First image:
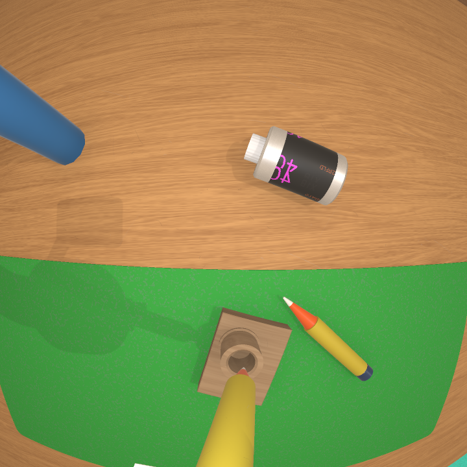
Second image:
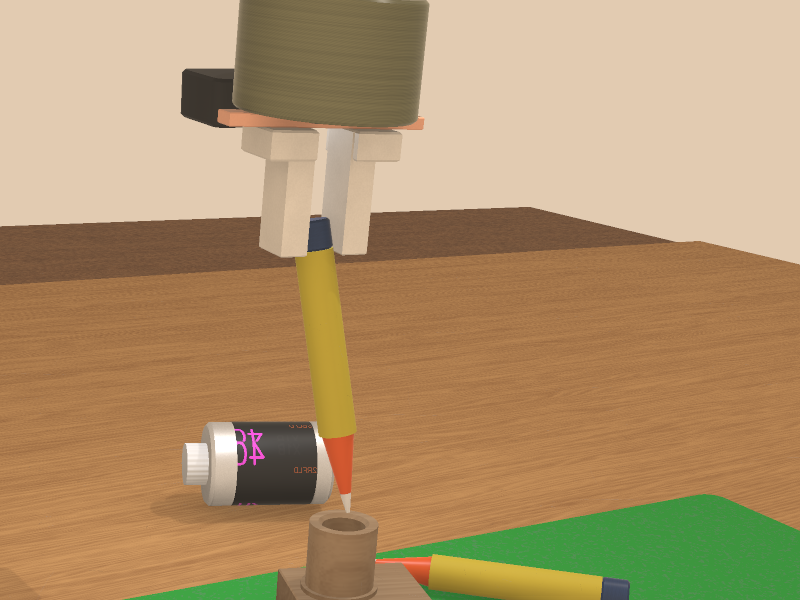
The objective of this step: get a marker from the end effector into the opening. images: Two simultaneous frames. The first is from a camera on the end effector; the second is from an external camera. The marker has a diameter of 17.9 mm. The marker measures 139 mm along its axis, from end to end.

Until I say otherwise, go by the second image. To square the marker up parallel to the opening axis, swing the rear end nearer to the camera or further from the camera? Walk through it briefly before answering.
If it were straight, the marker would be seen about 70° from end-on
It's seen about 74° from end-on
Its rear end leans 74 - 70 = 4° further from the camera, so its leading end points nearer to the camera
=> nearer
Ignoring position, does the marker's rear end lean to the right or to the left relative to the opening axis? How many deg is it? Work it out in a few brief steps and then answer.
Leading end at (348, 512)
50 mm back along its center line: (334, 408)
If it were straight, that would be at (356, 410)
The difference has a component of 21.7 px to the left
At about 2.16 px/mm, that's 21.7 / 2.16 = 10.0 mm
Its rear end leans asin(10.0 / 50) = 12° that way, so its leading end points to the right
=> left, 12 degrees
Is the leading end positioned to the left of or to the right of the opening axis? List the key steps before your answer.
Leading end at (348, 512), opening at (344, 522)
Gap along the axis ≈ 5.2 mm
Pushed straight in, it lands at (347, 522)
Its miss has a component of 3.3 px to the right
Scale that way ≈ 2.13 px/mm
Offset = 3.3 / 2.13 = 1.5 mm
=> right
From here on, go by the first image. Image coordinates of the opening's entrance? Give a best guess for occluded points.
(242, 363)
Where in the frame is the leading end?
(243, 368)
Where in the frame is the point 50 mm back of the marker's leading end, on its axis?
(239, 395)
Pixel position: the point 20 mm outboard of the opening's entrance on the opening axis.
(244, 376)
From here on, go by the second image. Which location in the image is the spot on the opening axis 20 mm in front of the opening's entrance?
(347, 481)
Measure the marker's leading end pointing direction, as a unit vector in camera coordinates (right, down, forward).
[0.12, 0.98, 0.14]
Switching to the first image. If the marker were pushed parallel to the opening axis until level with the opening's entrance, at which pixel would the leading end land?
(243, 365)
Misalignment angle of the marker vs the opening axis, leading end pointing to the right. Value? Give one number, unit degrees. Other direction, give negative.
6
